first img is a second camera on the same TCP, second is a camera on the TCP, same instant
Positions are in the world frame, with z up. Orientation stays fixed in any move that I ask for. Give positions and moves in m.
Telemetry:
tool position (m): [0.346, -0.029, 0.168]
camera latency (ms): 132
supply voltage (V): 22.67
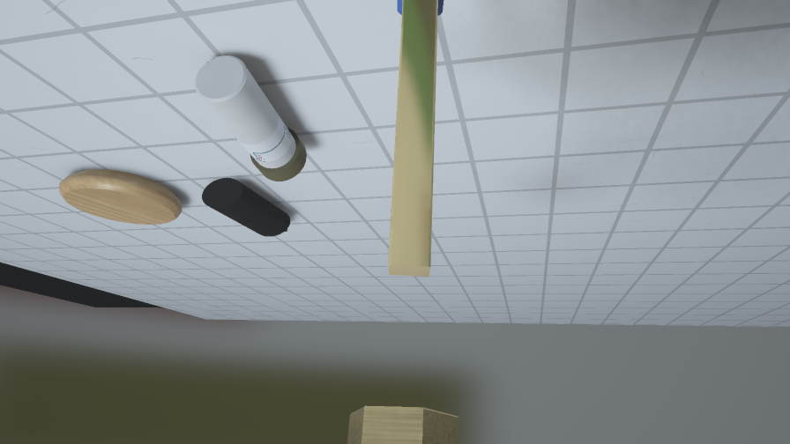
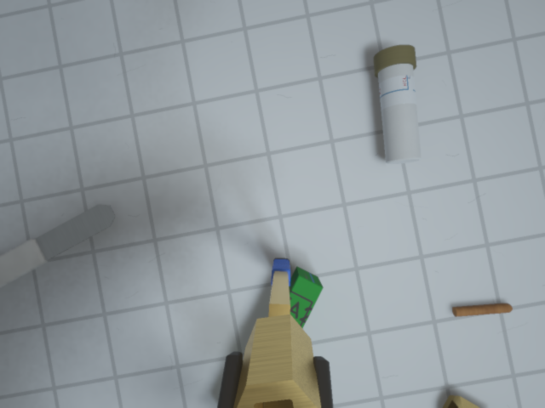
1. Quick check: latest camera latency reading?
132 ms
